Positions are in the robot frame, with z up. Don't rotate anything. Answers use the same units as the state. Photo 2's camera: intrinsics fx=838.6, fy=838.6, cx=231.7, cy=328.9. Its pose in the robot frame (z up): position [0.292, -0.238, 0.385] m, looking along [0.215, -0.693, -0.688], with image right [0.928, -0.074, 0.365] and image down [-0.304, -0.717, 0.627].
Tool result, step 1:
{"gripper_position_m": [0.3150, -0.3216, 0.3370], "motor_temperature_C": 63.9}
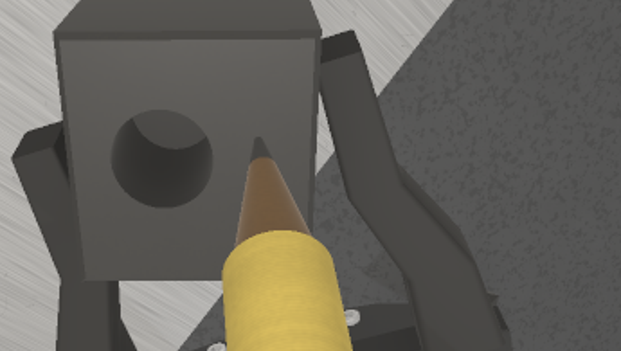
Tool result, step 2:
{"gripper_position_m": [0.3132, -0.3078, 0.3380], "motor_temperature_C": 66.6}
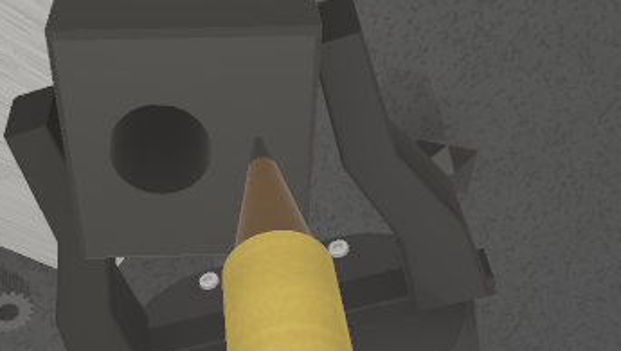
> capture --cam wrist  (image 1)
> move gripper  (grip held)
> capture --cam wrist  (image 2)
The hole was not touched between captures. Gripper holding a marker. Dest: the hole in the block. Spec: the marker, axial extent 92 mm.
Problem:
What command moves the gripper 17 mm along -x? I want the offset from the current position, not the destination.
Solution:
[-0.0170, 0.0000, 0.0000]
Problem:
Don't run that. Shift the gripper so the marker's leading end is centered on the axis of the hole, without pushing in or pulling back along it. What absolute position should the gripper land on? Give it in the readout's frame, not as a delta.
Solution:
[0.2980, -0.3121, 0.3326]
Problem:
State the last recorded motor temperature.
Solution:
66.6 C
